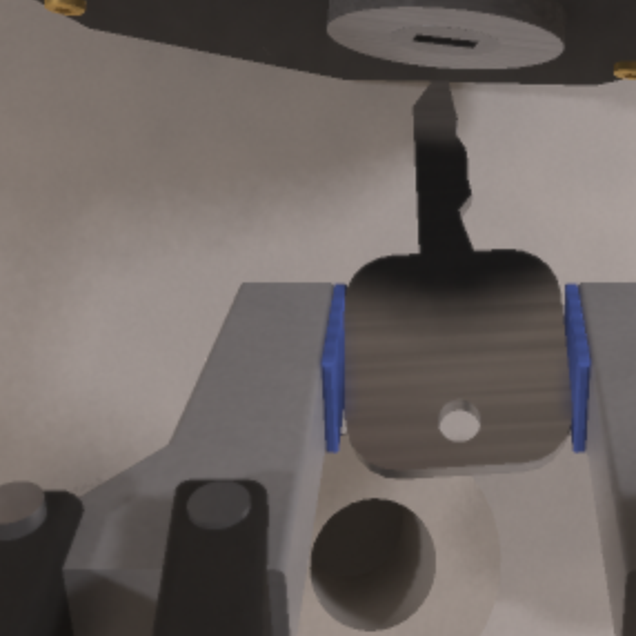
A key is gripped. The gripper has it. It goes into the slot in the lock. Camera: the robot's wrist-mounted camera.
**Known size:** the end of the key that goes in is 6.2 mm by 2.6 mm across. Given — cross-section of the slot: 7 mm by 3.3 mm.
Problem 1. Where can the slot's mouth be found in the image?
[445, 41]
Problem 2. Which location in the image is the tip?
[440, 87]
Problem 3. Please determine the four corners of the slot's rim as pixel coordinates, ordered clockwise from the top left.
[415, 33], [479, 41], [473, 48], [411, 41]
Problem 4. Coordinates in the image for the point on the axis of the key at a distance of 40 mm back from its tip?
[461, 451]
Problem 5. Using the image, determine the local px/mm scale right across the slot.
9.1
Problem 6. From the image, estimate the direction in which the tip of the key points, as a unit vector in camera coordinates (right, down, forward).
[-0.05, -0.87, 0.49]
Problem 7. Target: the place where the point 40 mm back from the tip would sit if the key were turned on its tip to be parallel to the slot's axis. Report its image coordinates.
[410, 461]
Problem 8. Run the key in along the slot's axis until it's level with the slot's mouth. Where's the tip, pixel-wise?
[444, 42]
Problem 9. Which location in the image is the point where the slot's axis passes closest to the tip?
[441, 85]
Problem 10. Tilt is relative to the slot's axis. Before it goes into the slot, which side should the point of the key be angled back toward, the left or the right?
It should be angled back toward the right.
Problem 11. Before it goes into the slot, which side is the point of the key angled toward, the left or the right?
It's angled toward the left.
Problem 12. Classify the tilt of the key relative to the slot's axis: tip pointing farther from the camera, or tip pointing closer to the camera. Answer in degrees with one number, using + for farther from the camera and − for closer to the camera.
19
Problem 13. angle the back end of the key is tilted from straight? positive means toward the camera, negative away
+19°
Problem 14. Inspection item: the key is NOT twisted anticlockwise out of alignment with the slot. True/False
False
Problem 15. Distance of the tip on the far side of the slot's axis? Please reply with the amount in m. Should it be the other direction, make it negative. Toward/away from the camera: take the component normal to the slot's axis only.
0.001
